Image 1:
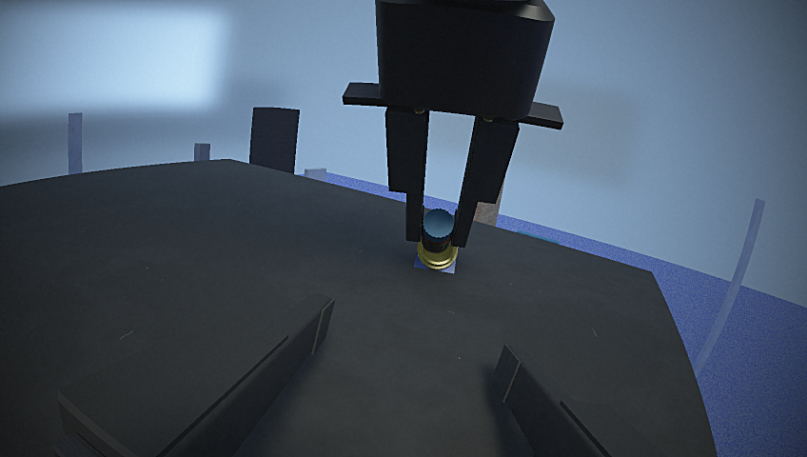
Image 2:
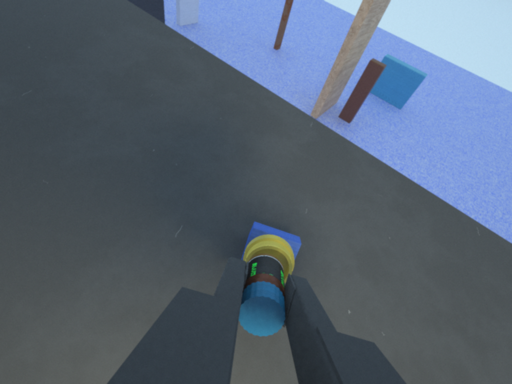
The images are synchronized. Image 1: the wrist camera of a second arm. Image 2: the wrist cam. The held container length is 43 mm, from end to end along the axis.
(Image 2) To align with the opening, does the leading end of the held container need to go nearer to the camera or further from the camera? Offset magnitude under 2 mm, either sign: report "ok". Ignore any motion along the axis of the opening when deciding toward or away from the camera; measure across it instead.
Further
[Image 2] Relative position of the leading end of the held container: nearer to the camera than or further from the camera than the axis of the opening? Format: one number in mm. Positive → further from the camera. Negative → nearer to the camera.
-3
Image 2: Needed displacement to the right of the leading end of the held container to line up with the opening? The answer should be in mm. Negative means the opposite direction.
2
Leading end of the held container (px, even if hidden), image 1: (435, 241)
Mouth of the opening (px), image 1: (438, 246)
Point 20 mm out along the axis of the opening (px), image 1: (439, 239)
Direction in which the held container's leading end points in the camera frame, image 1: [0.03, 0.35, 0.94]
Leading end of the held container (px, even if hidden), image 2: (264, 268)
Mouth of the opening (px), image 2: (268, 267)
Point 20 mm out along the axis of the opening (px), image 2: (267, 285)
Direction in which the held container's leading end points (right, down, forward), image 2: [0.07, -0.24, 0.97]
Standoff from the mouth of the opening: 7 mm
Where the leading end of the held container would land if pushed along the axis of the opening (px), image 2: (265, 263)
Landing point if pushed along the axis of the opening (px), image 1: (435, 243)
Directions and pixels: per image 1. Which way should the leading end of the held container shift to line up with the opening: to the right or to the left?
Right
